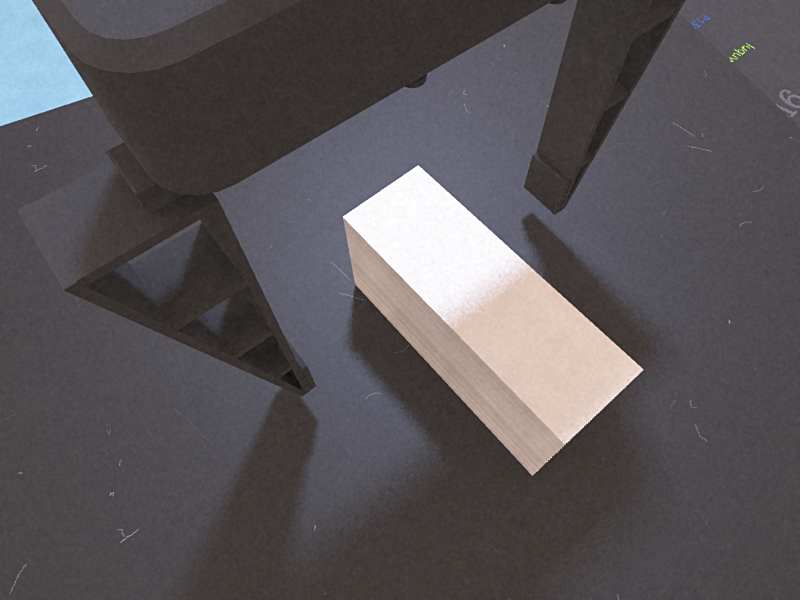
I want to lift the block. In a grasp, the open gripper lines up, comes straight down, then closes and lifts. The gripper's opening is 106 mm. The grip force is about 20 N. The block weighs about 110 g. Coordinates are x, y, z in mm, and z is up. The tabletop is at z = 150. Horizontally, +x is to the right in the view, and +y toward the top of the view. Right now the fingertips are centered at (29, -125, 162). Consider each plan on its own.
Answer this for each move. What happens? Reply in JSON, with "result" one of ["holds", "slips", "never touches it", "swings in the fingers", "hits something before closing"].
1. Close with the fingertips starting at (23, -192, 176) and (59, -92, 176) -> {"result": "holds"}
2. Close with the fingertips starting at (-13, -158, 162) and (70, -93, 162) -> {"result": "holds"}
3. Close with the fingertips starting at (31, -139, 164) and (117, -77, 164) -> {"result": "hits something before closing"}
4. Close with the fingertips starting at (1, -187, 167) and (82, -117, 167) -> {"result": "holds"}
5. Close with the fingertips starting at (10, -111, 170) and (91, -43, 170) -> {"result": "hits something before closing"}
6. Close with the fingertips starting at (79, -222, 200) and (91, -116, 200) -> {"result": "never touches it"}
